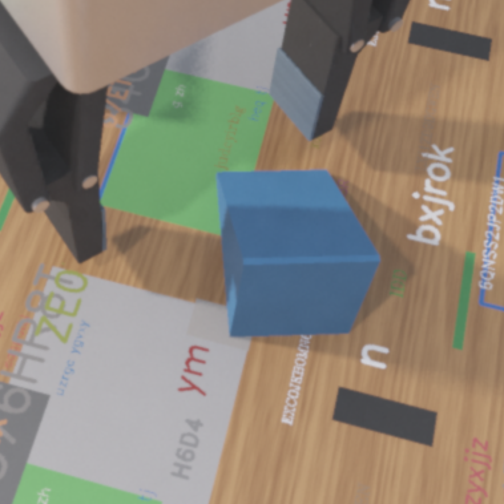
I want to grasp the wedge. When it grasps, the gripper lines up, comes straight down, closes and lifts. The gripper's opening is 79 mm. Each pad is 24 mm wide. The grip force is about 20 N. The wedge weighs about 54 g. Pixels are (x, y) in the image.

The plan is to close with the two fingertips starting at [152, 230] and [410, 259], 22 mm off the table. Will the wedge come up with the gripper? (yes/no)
yes
